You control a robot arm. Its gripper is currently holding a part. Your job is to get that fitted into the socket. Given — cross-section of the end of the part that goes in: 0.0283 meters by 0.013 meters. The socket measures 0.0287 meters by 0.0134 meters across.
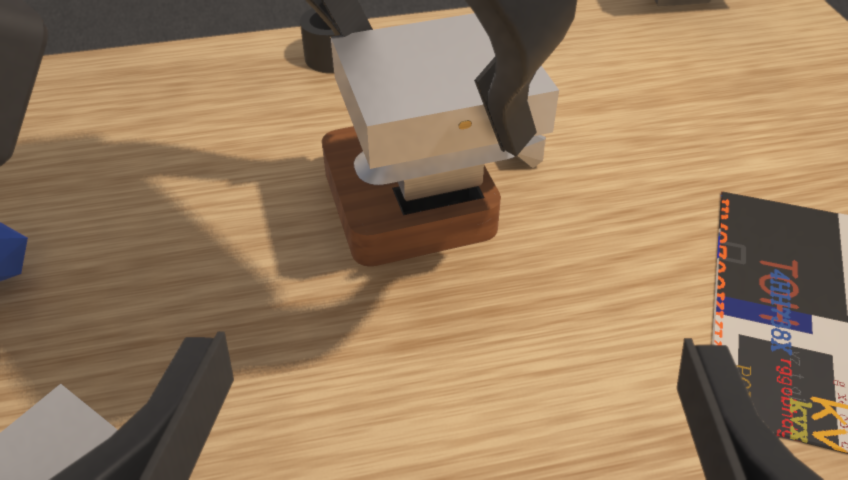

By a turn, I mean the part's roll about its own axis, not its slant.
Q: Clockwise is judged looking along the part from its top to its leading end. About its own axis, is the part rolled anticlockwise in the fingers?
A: no
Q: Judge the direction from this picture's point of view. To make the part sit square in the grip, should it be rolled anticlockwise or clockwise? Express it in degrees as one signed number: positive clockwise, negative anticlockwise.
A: -29
